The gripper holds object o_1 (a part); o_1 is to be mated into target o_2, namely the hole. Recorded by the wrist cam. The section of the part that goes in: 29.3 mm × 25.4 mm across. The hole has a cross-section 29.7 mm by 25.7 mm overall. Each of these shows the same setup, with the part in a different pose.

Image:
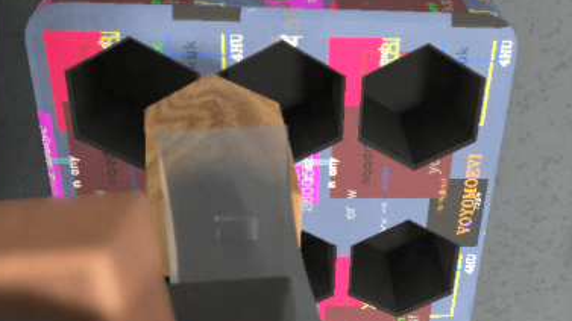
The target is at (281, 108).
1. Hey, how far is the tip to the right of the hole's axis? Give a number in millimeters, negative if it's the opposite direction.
-13.7
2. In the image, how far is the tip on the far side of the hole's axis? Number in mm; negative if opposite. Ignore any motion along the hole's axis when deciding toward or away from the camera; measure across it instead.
-0.1
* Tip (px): (213, 133)
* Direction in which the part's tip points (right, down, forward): [-0.22, -0.62, 0.75]

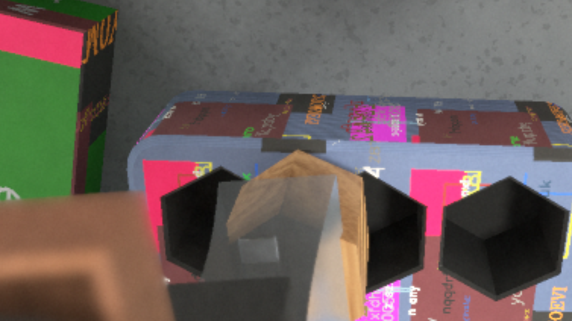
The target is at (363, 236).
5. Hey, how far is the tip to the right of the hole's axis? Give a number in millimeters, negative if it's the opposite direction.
-13.0
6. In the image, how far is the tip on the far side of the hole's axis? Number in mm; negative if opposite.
-5.7
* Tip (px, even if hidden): (307, 209)
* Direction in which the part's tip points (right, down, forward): [0.03, -0.43, 0.90]

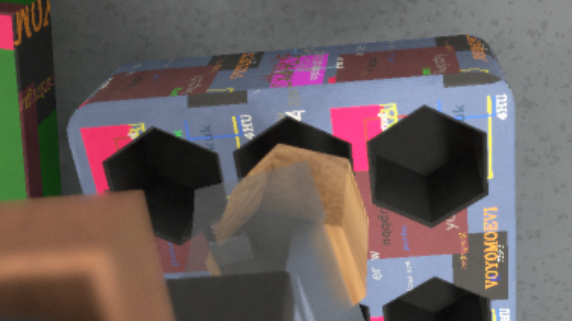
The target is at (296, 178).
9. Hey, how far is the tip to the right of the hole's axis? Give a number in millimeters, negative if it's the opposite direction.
+2.2
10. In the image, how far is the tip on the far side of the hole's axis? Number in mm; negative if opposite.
-2.9
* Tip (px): (301, 201)
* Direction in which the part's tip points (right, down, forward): [0.01, -0.45, 0.89]

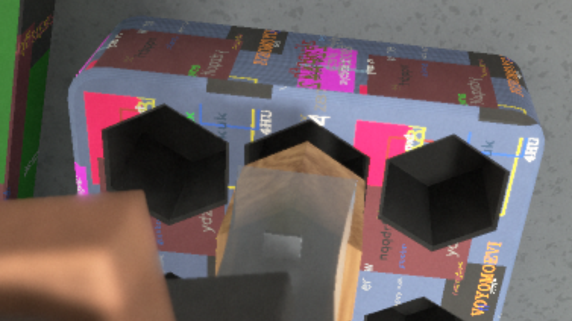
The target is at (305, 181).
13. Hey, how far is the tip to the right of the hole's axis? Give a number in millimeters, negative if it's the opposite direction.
-0.1
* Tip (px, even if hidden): (301, 201)
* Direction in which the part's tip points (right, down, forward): [0.01, -0.45, 0.89]

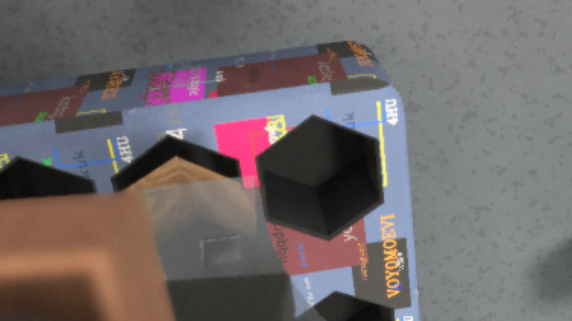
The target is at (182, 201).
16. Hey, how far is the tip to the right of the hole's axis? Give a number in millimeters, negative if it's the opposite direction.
-0.1
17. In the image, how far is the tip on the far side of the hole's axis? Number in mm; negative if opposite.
0.0
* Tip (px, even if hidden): (179, 218)
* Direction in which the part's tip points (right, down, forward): [-0.35, -0.40, 0.85]

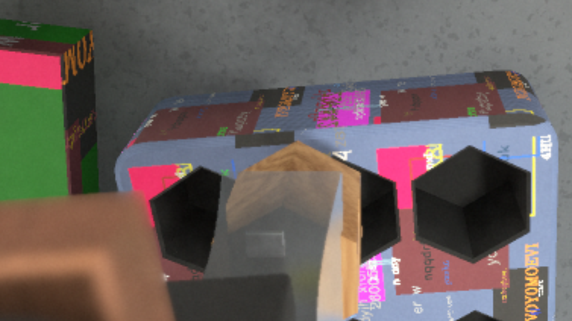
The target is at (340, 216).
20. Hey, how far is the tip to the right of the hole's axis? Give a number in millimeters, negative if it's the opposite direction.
-9.1
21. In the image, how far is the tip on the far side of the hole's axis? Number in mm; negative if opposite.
-10.1
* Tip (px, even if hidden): (301, 201)
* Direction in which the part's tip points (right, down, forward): [0.01, -0.45, 0.89]

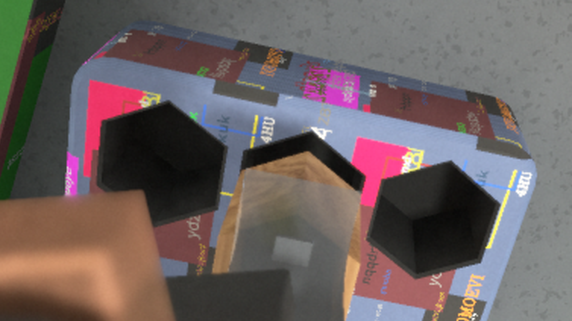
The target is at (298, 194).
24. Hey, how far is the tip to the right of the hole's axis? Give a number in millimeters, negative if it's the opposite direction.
0.0
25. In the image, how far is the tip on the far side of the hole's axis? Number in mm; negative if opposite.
+0.1
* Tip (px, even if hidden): (295, 210)
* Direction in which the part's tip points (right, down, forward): [-0.01, -0.43, 0.90]
